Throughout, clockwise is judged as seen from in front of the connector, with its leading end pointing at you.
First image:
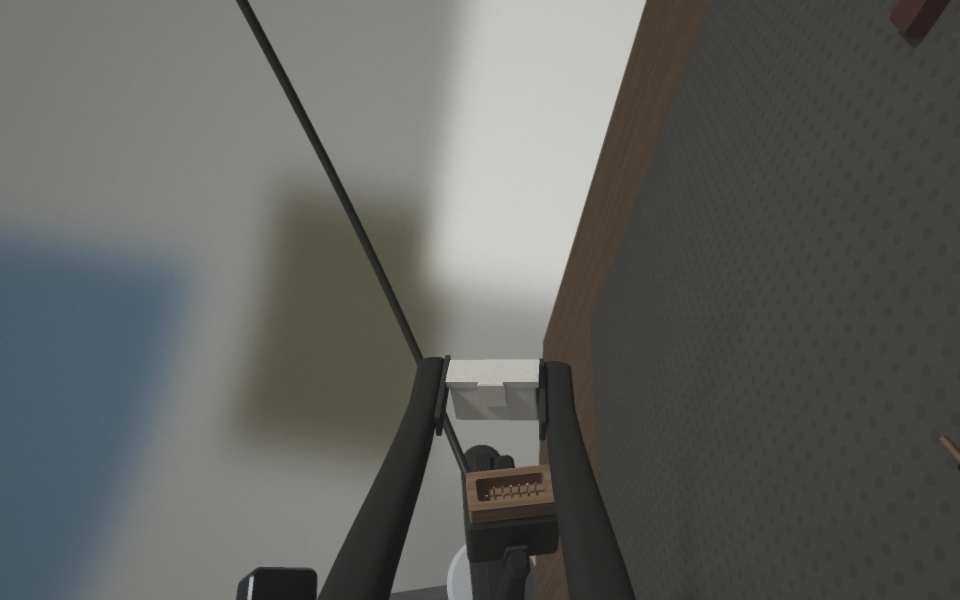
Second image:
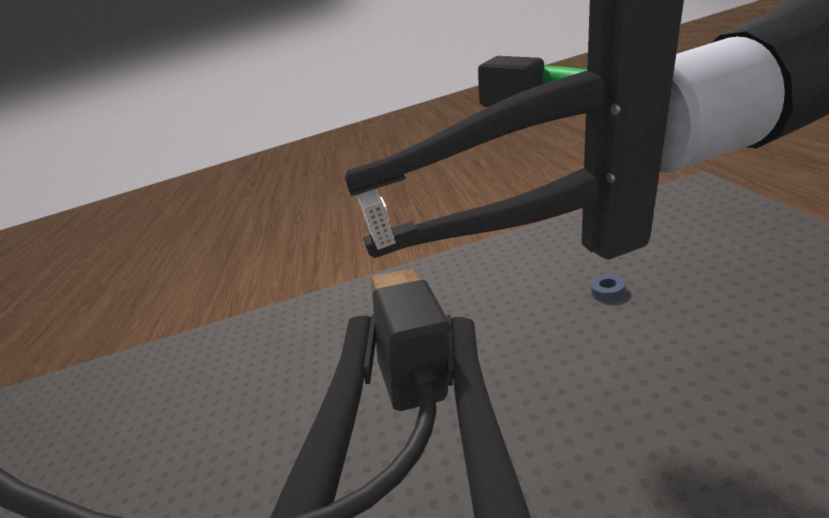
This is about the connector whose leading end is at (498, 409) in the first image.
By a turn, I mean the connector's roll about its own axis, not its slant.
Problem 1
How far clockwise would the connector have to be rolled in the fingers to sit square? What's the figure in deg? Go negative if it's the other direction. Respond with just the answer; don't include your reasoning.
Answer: 3
